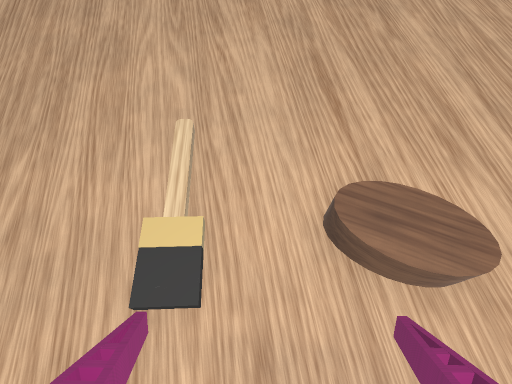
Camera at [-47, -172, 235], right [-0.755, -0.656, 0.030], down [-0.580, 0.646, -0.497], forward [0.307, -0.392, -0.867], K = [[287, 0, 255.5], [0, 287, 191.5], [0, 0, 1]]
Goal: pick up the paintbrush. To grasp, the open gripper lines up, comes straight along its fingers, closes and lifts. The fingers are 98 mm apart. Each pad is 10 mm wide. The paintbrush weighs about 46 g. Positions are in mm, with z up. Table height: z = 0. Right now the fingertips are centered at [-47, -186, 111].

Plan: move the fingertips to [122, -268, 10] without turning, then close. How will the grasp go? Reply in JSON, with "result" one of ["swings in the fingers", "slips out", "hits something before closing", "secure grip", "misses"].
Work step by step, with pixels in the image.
Open fingertips: [135, 141] and [234, 144]
Their height above the table: 10 mm
Way in: clear.
The fingers overlap it by 8 mm from their tips.
Width at the pads: 17 mm
Once gripped, the pads press on it head-on.
Weight: about 46 g
Center of mass: [175, 219]
The pads can hold that.
Answer: {"result": "secure grip"}
